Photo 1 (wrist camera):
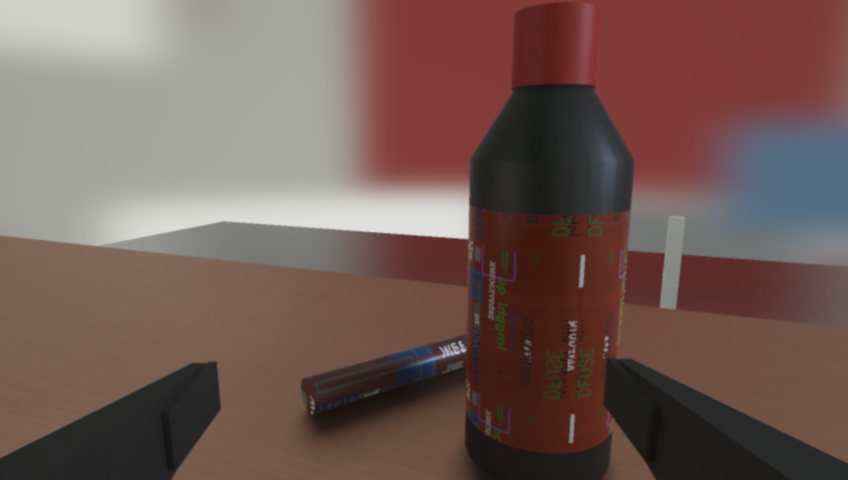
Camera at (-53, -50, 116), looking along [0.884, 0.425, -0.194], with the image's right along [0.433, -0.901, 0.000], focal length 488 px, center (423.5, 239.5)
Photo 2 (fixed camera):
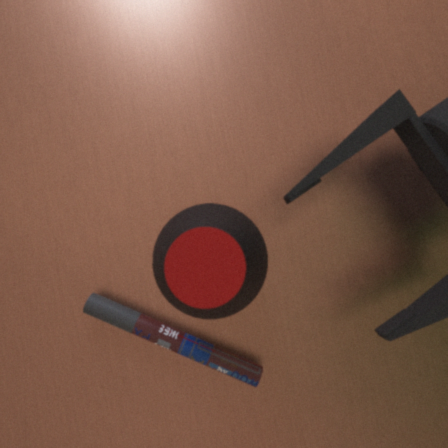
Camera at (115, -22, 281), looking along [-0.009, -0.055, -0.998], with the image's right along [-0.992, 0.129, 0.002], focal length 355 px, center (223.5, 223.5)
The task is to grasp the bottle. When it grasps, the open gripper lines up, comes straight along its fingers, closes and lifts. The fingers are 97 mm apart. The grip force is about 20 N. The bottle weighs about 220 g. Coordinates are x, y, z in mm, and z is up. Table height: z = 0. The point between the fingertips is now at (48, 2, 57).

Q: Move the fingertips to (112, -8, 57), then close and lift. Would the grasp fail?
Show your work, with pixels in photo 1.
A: Open fingertips: (382, 311) and (651, 309)
Their height above the table: 57 mm
Way in: clear.
The fingers overlap it by 22 mm from their tips.
Width at the pads: 52 mm
Once gripped, the pads press on it about 20° from head-on.
Weight: about 220 g
Center of mass: (543, 281)
The pads can hold that.
Answer: No

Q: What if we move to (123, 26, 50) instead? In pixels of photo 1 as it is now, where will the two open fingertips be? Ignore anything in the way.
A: (323, 308) and (558, 306)

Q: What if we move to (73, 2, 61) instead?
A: (287, 333) and (614, 330)

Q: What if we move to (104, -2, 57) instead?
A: (355, 316) and (631, 314)

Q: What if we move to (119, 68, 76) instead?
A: (236, 238) and (463, 237)

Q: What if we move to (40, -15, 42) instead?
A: (249, 476) and (669, 469)

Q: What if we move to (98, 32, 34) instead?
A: (272, 365) and (528, 362)

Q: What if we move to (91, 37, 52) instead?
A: (244, 326) and (512, 323)
